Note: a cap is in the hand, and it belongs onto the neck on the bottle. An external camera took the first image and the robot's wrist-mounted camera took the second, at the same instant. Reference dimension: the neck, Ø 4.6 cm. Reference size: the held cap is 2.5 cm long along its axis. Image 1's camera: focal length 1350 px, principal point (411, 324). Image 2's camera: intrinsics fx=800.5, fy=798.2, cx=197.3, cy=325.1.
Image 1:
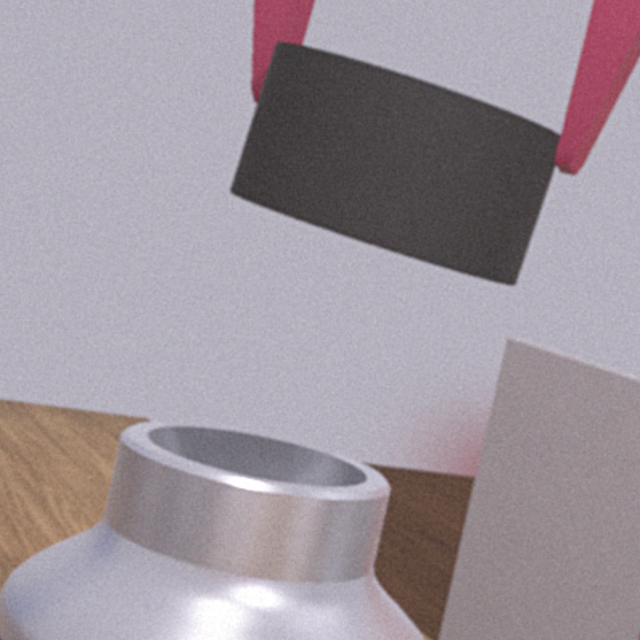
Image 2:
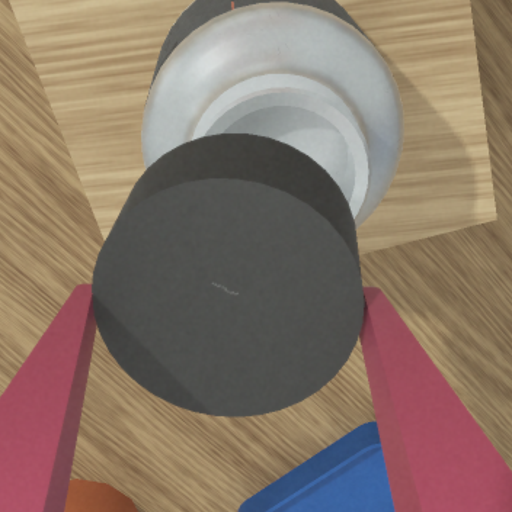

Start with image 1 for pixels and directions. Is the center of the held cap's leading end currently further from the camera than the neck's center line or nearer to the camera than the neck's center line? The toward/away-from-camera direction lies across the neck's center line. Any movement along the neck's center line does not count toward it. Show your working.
Image 1: leading end at (373, 238), neck at (258, 455)
Image 2: leading end at (236, 248), neck at (279, 181)
Let g be the gap along the axis, d the offset away from image 1's camera, and s the offset to the right in image 1
s ≈ 11.1 mm
In image 1 it looks 38.3 mm out along the axis: 0.98 g + 0.18 d = 38.3
In image 2 it looks 11.8 mm out along the axis: 0.36 g + 0.93 d + 0.09 s = 11.8
Solving: g = 39.8 mm, d = -3.8 mm
So: nearer

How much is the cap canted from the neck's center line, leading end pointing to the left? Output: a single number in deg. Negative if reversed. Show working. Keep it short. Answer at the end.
Leading end at (373, 238)
20 mm back along its center line: (411, 122)
If it were straight, that would be at (399, 119)
The difference has a component of 11.9 px to the right
At about 6.12 px/mm, that's 11.9 / 6.12 = 1.9 mm
Its rear end leans asin(1.9 / 20) = 5° that way, so its leading end points to the left
So: 5

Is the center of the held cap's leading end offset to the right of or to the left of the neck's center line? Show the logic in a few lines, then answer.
Leading end at (373, 238), neck at (258, 455)
Gap along the axis ≈ 39.7 mm
Pushed straight on, it lands at (322, 472)
Its miss has a component of 66.3 px to the right
Scale that way ≈ 5.98 px/mm
Offset = 66.3 / 5.98 = 11.1 mm
So: right

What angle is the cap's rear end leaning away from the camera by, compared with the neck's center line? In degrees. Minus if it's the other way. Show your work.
If it were straight, the cap would be seen about 89° from end-on
It's seen about 88° from end-on
Its rear end leans 89 - 88 = 1° nearer to the camera, so its leading end points further from the camera
So: -1
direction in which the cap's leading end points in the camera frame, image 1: [-0.31, 0.95, 0.09]
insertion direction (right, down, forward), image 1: [-0.22, 0.97, 0.07]
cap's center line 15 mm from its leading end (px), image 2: (229, 282)
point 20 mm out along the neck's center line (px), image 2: (285, 212)
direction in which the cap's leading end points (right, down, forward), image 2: [0.12, -0.51, 0.85]
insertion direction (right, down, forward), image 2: [0.02, -0.51, 0.86]
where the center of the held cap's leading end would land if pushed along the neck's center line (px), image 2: (232, 181)
